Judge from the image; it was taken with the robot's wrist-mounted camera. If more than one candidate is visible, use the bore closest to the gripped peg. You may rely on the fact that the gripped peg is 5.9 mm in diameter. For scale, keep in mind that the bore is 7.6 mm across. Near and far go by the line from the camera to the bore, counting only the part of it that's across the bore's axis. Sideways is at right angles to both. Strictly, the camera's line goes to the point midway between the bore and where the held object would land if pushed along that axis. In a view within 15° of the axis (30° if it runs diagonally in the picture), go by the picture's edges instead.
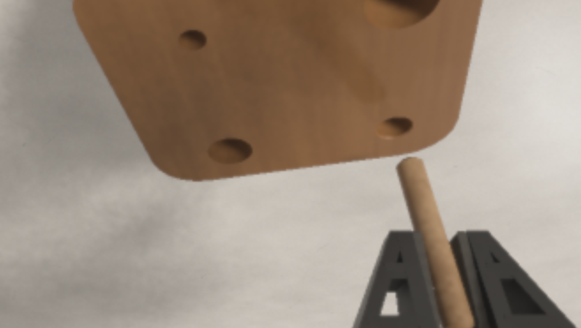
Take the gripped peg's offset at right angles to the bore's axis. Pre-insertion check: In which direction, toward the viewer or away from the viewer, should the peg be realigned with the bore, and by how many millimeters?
Toward the viewer, 1.2 mm
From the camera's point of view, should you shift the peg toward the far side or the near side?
The near side
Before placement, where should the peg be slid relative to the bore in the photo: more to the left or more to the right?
It should be slid more to the left.
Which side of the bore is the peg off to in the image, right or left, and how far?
Right, 1.5 mm
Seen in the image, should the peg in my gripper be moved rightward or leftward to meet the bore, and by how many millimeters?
Leftward, 1.5 mm
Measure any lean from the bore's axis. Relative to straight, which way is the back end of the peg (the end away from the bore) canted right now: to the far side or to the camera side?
Far side
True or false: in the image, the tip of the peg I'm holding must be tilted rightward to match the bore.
True
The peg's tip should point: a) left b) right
b
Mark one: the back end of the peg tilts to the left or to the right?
right
